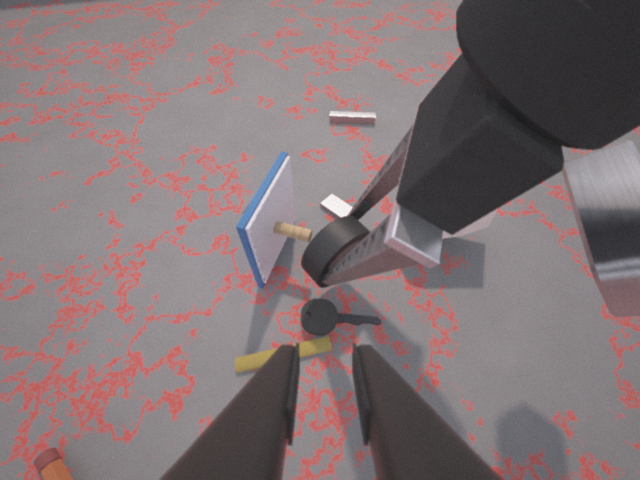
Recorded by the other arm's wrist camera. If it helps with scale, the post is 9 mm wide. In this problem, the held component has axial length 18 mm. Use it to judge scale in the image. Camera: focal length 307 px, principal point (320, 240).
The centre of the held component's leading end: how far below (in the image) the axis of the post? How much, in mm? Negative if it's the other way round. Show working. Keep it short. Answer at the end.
Leading end at (329, 243), post at (310, 236)
Gap along the axis ≈ 15.4 mm
Pushed straight on, it lands at (308, 237)
Its miss has a component of 1.9 px down in the image
Scale that way ≈ 1.42 px/mm
Offset = 1.9 / 1.42 = 1.3 mm
Answer: 1.3
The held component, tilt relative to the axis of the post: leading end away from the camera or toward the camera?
away
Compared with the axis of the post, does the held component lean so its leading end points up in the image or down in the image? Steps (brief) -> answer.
Leading end at (329, 243)
10 mm back along its center line: (338, 253)
If it were straight, that would be at (343, 247)
The difference has a component of 6.8 px down in the image
At about 1.48 px/mm, that's 6.8 / 1.48 = 4.6 mm
Its rear end leans asin(4.6 / 10) = 27° that way, so its leading end points up in the image
Answer: up
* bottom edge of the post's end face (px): (308, 242)
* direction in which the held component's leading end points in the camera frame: [-0.63, -0.65, 0.42]
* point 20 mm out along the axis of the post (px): (337, 243)
